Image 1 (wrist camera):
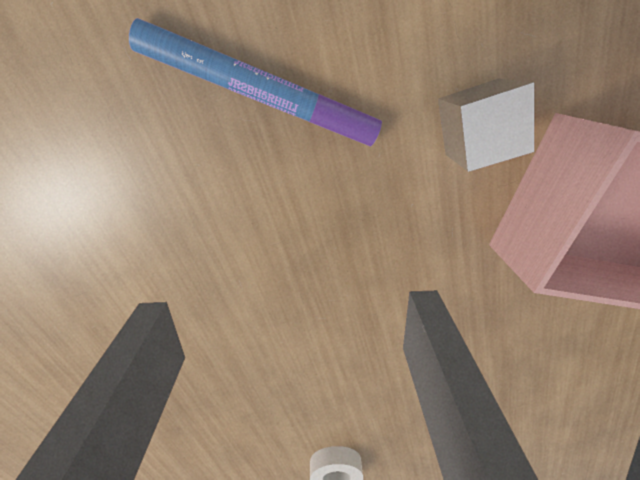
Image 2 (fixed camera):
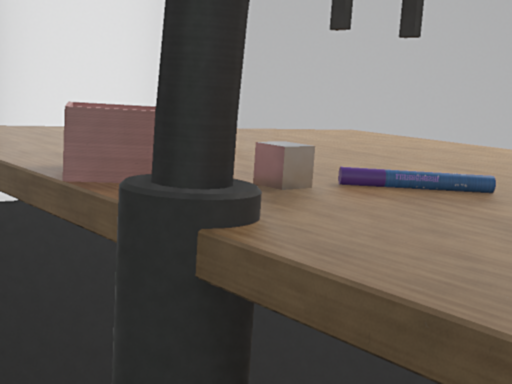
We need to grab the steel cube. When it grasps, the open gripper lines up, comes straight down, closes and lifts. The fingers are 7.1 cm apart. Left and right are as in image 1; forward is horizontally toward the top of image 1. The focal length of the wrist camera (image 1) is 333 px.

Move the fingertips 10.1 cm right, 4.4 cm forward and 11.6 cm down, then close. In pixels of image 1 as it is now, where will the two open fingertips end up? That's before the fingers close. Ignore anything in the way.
(417, 119) and (544, 114)

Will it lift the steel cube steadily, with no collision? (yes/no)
yes

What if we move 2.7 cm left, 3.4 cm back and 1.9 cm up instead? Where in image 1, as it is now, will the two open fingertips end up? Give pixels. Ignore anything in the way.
(91, 456) and (320, 446)

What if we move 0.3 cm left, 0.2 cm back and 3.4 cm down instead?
(201, 272) and (377, 265)
